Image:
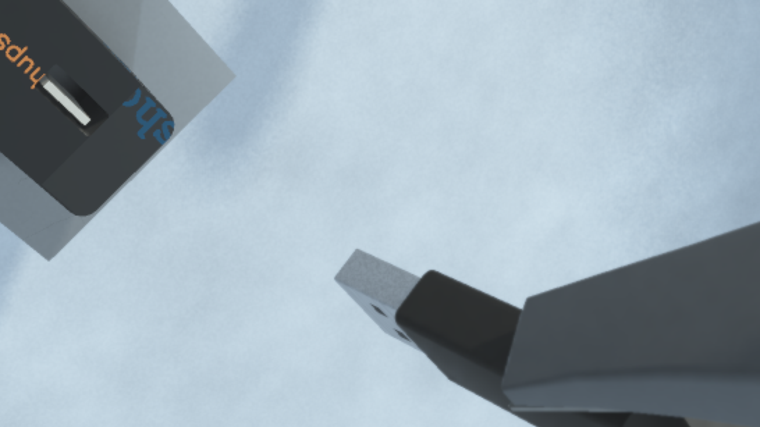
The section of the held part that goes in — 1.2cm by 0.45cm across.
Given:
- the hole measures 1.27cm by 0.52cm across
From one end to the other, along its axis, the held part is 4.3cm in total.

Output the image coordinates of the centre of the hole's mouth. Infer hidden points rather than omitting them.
[72, 101]
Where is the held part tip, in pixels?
[370, 291]
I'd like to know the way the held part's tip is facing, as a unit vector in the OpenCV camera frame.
[-0.61, -0.37, 0.70]
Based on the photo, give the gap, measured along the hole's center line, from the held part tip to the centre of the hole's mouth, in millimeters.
81 mm
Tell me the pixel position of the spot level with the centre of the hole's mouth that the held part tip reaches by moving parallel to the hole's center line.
[156, 68]
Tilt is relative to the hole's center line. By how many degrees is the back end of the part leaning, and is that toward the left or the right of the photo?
13°, toward the right.
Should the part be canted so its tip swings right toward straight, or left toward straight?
Right
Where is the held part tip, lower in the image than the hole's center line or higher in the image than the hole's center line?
higher
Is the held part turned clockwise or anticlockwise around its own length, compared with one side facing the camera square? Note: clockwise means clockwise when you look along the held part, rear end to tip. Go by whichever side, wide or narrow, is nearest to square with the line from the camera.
clockwise
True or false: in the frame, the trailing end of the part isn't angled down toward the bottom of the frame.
True
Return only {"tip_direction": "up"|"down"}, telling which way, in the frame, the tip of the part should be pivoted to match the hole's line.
{"tip_direction": "up"}
